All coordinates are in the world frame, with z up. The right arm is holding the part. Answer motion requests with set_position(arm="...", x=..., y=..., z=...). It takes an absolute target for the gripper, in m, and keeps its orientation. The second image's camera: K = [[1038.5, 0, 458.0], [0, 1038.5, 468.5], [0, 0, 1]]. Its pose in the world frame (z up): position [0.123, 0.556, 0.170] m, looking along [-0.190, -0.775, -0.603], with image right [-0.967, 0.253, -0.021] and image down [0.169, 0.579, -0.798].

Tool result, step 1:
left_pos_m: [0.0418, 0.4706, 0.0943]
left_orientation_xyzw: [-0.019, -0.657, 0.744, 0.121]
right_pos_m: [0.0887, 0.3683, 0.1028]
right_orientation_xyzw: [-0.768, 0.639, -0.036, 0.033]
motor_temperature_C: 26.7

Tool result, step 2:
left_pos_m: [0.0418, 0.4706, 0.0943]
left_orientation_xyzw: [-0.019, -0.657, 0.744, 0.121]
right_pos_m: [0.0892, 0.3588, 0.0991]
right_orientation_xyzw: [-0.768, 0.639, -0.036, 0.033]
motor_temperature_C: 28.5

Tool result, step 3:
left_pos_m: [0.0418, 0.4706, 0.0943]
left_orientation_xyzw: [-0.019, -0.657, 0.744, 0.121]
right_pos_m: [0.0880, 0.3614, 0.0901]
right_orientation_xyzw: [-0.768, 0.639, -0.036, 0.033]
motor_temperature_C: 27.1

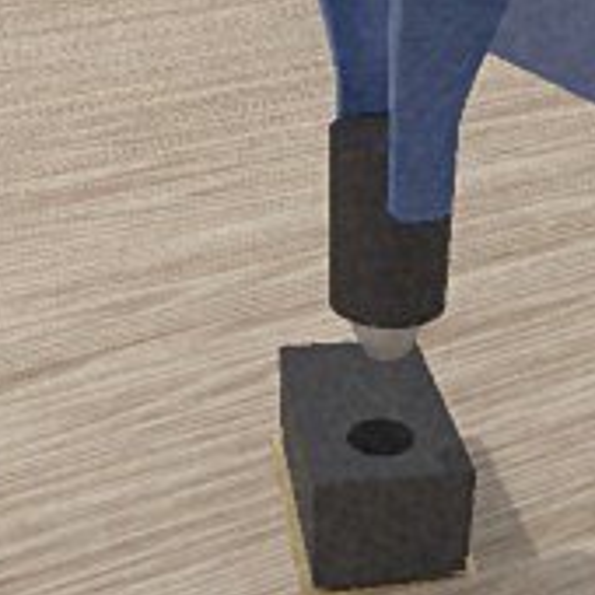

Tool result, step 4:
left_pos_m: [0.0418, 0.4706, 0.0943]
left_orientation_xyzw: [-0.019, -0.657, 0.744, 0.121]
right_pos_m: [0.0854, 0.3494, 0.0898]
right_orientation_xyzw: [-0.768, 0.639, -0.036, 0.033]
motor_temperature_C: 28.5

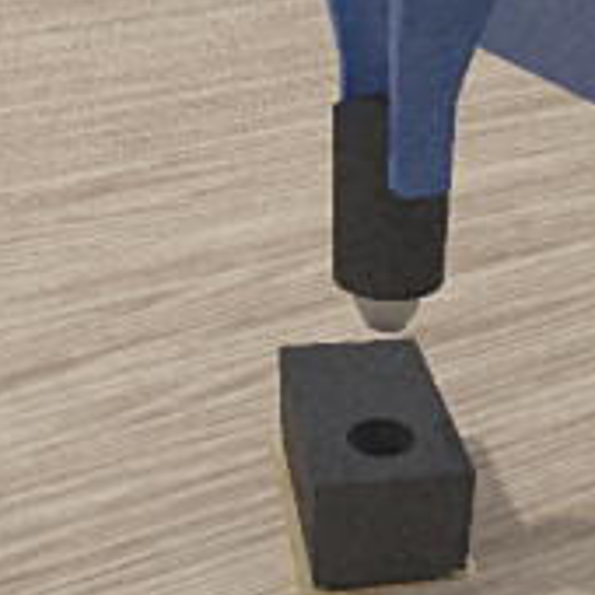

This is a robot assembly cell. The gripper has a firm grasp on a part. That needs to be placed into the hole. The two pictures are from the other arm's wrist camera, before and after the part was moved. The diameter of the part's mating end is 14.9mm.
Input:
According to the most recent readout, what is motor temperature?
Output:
28.5 C
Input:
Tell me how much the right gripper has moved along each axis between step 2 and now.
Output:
[-0.0038, -0.0094, -0.0093]
